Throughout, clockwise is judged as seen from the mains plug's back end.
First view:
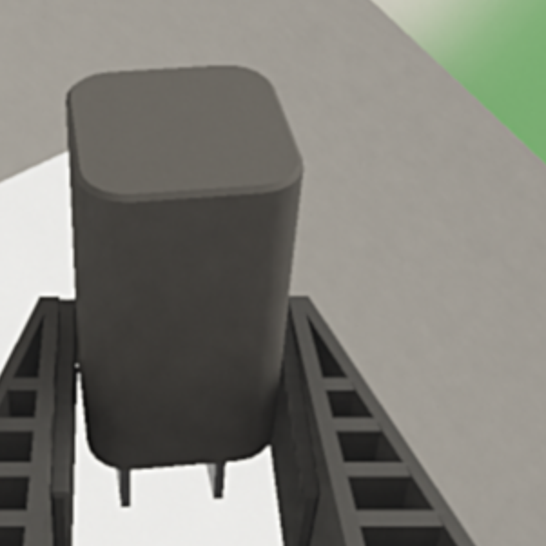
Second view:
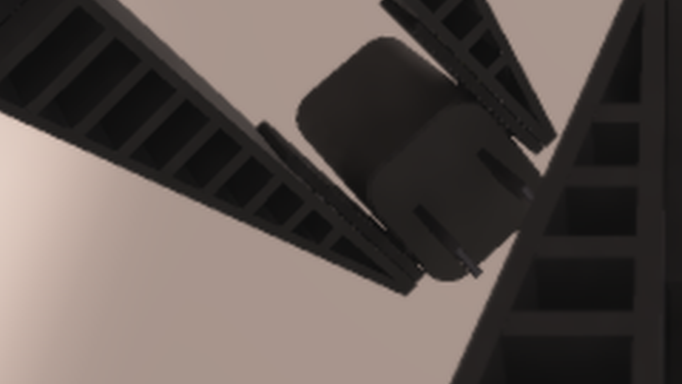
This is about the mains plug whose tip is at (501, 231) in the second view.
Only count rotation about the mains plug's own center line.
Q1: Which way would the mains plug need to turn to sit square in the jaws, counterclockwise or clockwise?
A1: Clockwise
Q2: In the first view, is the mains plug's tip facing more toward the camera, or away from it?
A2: Away
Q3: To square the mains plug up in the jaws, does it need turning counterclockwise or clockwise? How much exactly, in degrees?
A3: Clockwise, 6°
